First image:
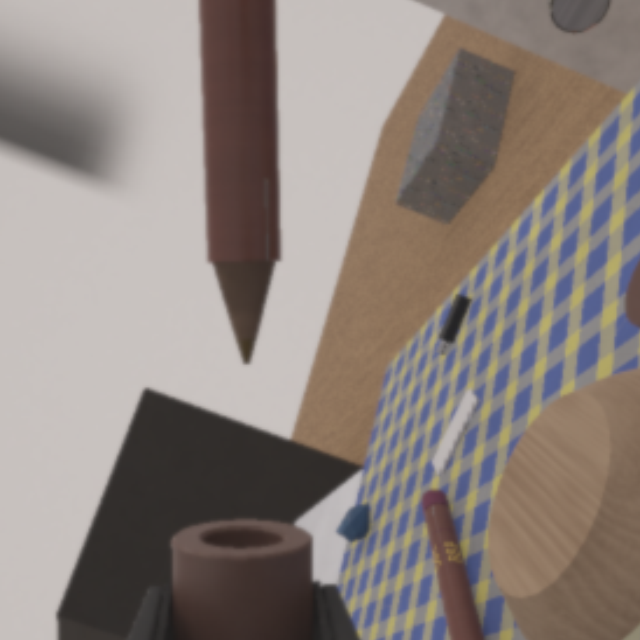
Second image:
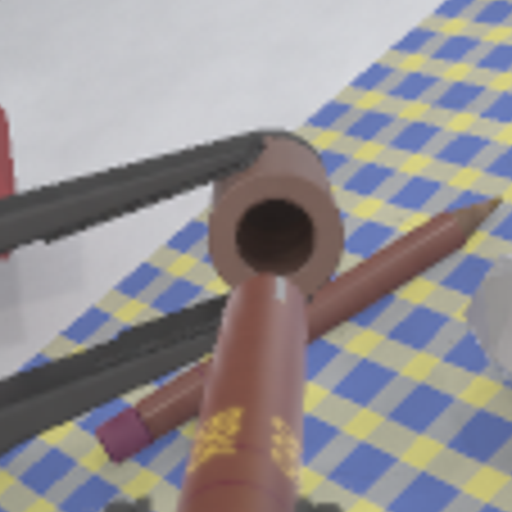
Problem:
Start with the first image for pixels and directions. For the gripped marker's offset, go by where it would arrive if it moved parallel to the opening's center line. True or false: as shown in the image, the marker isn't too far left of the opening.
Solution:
True
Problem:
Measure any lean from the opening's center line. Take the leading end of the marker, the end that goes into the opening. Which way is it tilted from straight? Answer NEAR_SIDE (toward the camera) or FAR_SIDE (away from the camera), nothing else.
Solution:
FAR_SIDE
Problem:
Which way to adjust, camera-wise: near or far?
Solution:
Far.
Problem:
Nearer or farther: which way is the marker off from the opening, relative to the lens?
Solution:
Nearer
